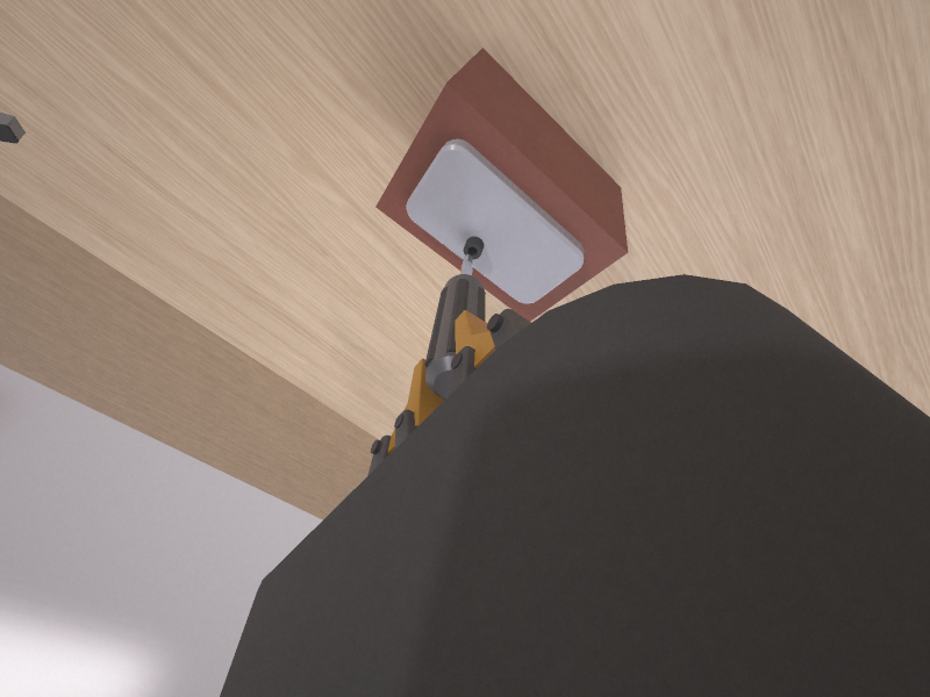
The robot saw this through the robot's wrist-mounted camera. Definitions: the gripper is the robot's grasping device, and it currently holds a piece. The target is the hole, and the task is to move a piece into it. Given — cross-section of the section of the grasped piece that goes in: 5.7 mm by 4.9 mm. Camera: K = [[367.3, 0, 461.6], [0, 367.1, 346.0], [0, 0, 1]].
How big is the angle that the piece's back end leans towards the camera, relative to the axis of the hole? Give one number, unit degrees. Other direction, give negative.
+15
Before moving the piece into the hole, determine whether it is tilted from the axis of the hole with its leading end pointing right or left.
Left
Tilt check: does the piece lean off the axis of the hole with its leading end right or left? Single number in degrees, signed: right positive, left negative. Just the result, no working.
-6
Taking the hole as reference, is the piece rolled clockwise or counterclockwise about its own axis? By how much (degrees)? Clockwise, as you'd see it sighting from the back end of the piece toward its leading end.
Hard to tell from this view: probably between 17 degrees clockwise and 14 degrees counterclockwise. I'd look again from closer, or from another side.
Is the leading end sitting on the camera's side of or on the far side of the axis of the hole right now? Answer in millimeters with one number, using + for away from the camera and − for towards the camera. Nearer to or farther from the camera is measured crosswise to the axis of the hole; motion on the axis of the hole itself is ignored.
+1.1
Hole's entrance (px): (472, 251)
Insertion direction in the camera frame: [0.23, -0.72, 0.65]
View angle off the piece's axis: 22 degrees
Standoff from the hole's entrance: 6.3 mm
